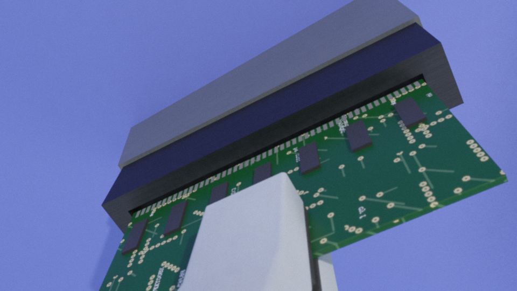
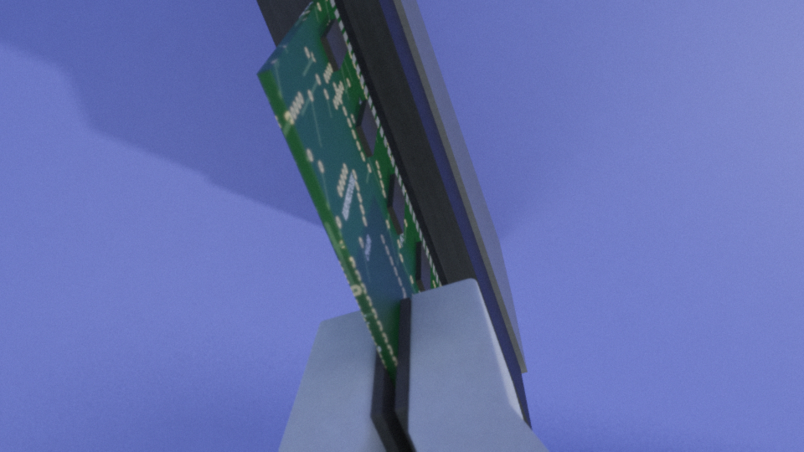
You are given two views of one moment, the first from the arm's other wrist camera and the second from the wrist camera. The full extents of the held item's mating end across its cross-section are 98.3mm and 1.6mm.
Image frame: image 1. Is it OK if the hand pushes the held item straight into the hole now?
Yes. It's lined up and straight, so guide it straight in.
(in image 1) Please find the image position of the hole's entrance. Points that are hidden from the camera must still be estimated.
x=266, y=152
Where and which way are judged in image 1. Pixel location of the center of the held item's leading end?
x=268, y=152
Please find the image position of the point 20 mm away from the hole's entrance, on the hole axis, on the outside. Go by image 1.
x=265, y=186
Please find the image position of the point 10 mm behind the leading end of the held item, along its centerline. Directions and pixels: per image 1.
x=267, y=168
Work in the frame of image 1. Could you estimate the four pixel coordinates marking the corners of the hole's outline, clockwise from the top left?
x=128, y=210, x=421, y=73, x=425, y=85, x=135, y=219
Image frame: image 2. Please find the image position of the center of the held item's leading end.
x=418, y=234
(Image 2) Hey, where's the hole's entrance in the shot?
x=418, y=232
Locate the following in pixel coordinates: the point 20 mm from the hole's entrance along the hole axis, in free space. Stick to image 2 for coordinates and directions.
x=417, y=284
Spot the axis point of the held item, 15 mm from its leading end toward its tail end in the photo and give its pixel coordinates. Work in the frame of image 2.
x=417, y=272
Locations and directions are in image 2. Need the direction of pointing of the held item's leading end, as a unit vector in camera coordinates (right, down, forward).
[0.02, -0.44, 0.90]
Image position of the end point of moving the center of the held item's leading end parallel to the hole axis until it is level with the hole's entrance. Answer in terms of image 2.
x=418, y=234
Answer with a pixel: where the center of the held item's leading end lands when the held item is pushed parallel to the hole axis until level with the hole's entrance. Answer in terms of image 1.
x=268, y=152
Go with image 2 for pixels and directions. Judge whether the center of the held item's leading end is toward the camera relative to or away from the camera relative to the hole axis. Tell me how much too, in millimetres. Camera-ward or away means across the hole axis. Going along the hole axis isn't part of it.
0 mm
